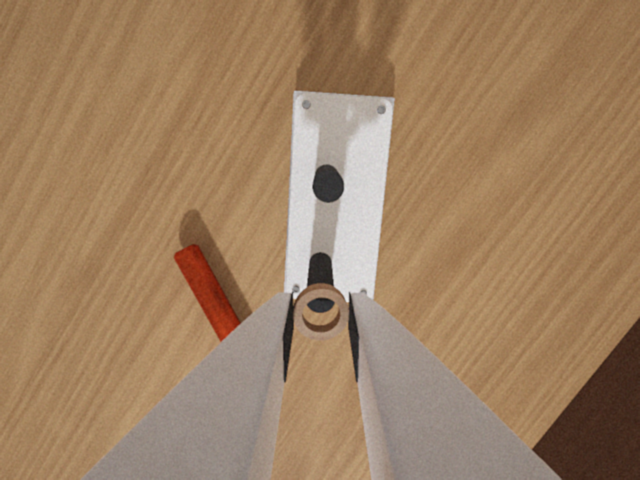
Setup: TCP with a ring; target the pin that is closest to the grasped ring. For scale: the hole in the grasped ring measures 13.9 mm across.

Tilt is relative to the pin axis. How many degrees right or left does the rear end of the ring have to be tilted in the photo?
4° left.

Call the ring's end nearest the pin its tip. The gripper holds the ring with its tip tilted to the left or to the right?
The tip is tilted to the left.

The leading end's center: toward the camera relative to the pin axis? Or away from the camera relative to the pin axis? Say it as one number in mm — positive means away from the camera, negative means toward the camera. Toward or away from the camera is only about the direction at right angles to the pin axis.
+0.6

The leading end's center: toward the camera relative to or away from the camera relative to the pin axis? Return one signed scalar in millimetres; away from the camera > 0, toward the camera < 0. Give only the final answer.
+0.6

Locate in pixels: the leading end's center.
[320, 308]

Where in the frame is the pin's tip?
[320, 299]

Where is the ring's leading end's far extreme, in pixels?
[320, 332]

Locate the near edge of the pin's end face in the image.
[320, 284]

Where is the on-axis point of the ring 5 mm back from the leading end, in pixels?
[321, 314]

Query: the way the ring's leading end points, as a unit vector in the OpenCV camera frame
[-0.07, -0.23, 0.97]

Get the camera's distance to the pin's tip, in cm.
14.5 cm

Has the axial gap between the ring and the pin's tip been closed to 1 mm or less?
no

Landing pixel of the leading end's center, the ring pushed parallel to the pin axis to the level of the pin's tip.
[320, 300]
